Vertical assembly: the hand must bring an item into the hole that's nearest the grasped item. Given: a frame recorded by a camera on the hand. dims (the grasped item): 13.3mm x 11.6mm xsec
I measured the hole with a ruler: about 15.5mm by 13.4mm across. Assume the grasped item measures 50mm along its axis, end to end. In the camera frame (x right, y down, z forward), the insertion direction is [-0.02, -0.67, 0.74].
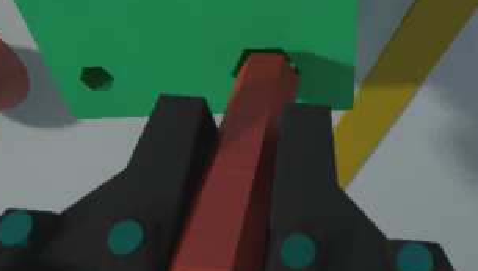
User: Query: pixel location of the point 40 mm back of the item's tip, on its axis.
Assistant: x=226, y=231

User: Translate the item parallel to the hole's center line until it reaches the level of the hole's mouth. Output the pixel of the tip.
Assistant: x=269, y=66

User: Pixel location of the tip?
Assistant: x=268, y=75

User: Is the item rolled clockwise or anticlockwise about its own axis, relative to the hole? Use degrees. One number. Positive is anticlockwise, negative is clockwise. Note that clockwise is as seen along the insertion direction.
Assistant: -2.6

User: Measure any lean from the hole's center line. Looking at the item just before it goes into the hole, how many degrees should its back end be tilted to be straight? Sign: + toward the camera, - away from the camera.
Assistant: -1.8°

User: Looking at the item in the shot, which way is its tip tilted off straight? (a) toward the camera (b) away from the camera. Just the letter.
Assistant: b

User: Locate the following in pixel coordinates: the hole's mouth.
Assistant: x=265, y=73

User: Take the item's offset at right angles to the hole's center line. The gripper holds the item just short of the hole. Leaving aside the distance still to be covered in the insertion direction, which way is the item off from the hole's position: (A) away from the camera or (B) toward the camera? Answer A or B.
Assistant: B

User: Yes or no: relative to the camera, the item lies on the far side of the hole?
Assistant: No

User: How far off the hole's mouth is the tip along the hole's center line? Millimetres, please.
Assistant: 3 mm

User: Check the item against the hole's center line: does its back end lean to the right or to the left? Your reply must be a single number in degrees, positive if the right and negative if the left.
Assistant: -6.2
